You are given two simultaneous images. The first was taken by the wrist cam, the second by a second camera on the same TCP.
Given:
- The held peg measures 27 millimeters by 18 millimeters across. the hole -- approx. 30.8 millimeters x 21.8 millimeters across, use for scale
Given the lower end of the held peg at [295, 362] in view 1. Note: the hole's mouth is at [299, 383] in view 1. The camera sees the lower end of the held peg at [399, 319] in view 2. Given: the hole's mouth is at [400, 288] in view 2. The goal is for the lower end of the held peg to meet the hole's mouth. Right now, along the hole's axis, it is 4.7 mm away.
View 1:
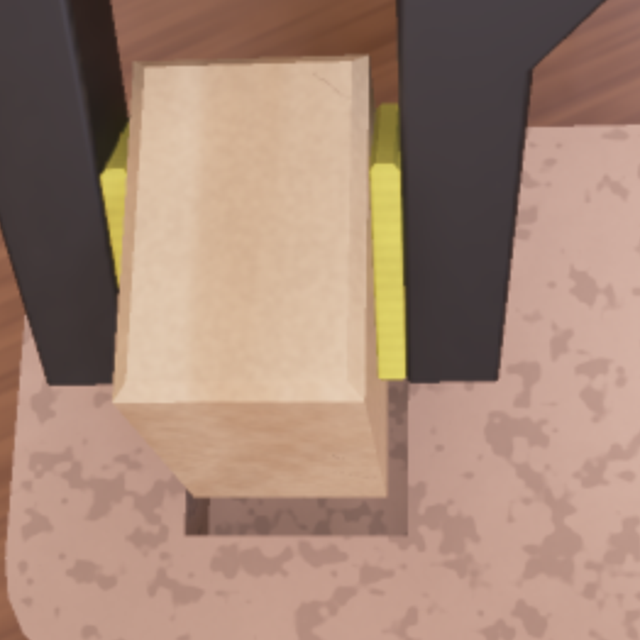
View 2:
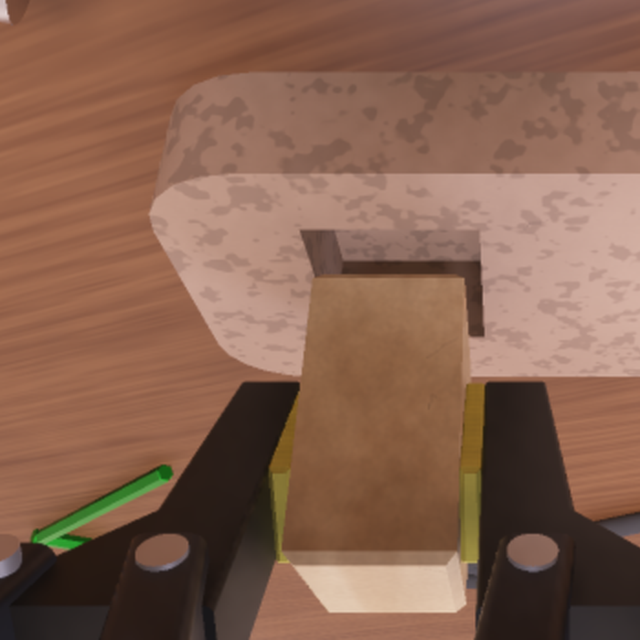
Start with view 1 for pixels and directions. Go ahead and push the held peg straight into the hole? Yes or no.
Yes. It's lined up and straight, so push it straight in.
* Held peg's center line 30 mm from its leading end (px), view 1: [249, 238]
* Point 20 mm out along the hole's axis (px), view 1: [273, 314]
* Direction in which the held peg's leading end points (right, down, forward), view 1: [0.09, 0.25, 0.96]
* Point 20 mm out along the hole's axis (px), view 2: [391, 433]
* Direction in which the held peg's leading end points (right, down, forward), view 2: [0.00, -0.85, 0.53]
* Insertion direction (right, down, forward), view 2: [0.00, -0.85, 0.53]
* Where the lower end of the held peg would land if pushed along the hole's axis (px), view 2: [401, 286]
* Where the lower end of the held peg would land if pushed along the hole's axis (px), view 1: [300, 377]
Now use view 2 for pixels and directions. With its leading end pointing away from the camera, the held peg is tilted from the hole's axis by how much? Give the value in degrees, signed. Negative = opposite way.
0
